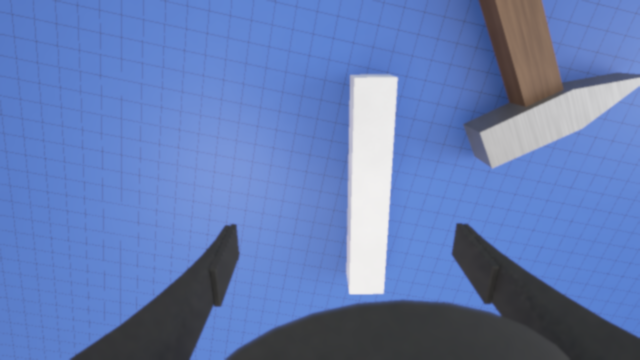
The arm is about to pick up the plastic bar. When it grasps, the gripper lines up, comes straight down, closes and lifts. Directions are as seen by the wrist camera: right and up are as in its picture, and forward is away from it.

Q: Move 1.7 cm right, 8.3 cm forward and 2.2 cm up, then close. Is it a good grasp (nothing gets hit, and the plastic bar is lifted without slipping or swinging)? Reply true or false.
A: true
